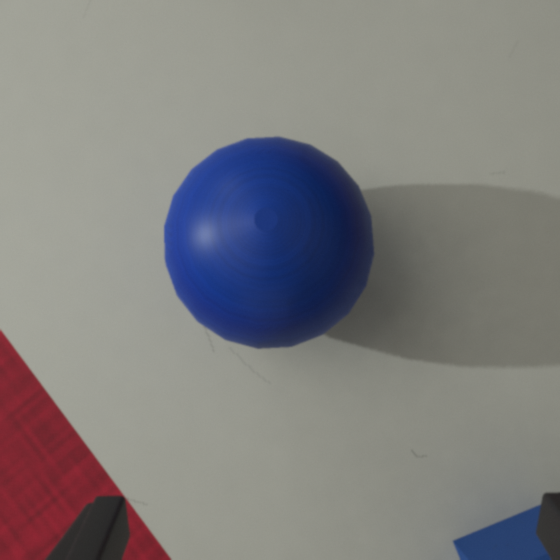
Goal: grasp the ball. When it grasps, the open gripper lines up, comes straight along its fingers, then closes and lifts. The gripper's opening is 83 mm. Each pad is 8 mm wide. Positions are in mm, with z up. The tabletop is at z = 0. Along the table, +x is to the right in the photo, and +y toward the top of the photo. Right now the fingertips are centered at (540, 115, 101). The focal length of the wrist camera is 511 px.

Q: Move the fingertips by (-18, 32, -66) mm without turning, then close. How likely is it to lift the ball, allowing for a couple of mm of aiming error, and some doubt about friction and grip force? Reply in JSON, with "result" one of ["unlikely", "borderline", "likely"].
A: {"result": "unlikely"}

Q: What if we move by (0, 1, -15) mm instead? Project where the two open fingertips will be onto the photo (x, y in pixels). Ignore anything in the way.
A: (147, 491) and (505, 488)
